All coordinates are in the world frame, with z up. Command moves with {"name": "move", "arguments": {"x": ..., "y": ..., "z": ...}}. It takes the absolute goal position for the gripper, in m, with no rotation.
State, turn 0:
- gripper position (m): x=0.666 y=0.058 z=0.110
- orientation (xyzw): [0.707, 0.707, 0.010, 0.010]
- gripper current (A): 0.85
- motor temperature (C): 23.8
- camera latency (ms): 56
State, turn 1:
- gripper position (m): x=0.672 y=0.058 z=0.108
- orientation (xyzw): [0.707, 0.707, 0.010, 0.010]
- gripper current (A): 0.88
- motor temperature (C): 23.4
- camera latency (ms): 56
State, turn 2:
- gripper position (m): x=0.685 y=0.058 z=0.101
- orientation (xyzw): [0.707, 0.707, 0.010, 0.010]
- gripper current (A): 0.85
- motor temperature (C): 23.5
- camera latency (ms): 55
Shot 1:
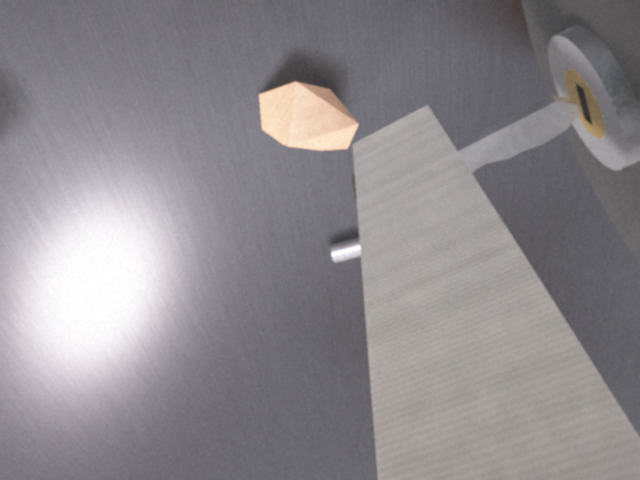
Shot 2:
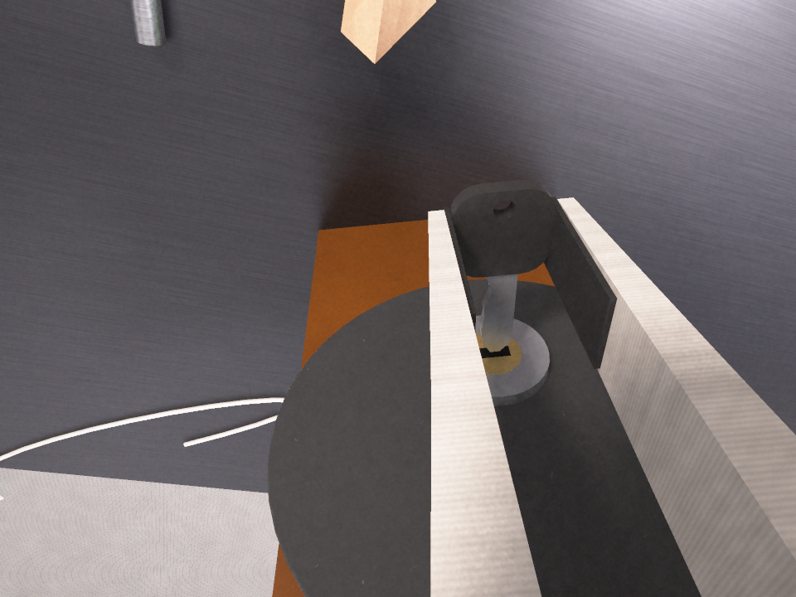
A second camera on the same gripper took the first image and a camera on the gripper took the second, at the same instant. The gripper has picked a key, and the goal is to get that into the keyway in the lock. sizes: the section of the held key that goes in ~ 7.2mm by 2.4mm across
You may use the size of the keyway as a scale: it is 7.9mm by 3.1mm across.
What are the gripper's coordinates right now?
x=0.685 y=0.058 z=0.101
